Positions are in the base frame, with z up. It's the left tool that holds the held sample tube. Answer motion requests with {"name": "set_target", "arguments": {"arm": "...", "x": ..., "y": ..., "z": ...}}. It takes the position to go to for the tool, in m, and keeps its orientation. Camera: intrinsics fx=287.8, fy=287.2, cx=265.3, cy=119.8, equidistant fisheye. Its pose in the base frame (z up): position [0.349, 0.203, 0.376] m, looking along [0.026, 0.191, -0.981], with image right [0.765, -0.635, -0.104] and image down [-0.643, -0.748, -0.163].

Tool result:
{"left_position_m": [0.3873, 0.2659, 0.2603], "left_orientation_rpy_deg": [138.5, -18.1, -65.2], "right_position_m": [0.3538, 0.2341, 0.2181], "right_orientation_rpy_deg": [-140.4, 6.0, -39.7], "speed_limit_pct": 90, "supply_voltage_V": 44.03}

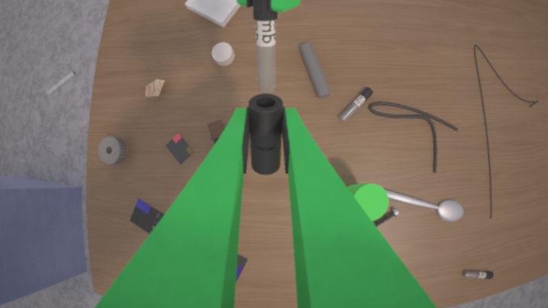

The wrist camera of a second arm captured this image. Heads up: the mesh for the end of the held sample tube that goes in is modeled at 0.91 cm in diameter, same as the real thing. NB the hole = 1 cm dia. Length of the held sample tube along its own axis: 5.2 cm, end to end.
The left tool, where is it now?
[0.3873, 0.2659, 0.2603]

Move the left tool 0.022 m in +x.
{"name": "set_target", "arguments": {"arm": "left", "x": 0.4093, "y": 0.2659, "z": 0.2603}}

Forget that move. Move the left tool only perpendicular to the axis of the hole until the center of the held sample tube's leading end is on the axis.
{"name": "set_target", "arguments": {"arm": "left", "x": 0.3853, "y": 0.2639, "z": 0.2631}}

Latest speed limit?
90%
